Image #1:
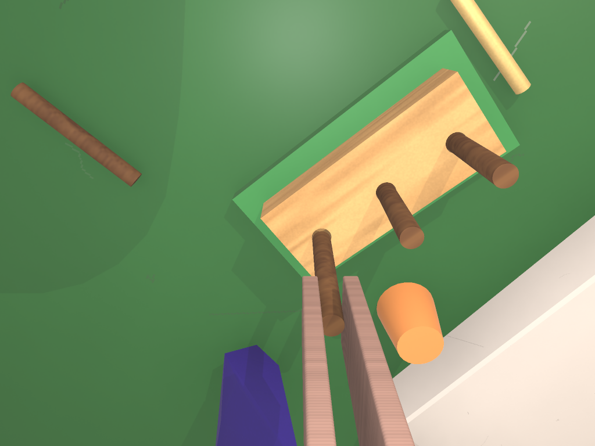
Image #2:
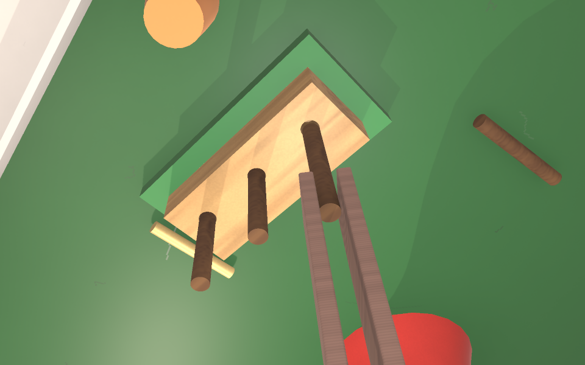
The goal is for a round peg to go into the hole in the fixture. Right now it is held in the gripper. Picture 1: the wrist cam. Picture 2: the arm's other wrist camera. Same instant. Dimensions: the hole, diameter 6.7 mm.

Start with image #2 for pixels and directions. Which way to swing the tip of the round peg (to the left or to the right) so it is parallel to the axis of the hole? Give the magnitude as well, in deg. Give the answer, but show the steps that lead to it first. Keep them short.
Tip at [311, 131]
30 mm back along its center line: [321, 177]
If it were straight, that would be at [321, 177]
The difference has a component of 0.0 px to the right
At about 3.46 px/mm, that's 0.0 / 3.46 = 0.0 mm
Its rear end leans asin(0.0 / 30) = 0° that way
Answer: 0°
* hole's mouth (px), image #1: [321, 237]
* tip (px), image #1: [321, 239]
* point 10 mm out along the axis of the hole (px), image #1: [323, 250]
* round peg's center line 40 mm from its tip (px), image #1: [329, 307]
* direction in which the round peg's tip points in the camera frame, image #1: [0.00, -0.39, 0.92]
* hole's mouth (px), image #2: [310, 129]
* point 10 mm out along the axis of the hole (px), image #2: [313, 142]
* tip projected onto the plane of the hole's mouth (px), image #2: [310, 129]
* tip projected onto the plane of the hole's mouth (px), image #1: [321, 237]
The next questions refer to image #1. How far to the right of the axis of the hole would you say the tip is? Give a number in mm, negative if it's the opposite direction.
-0.1
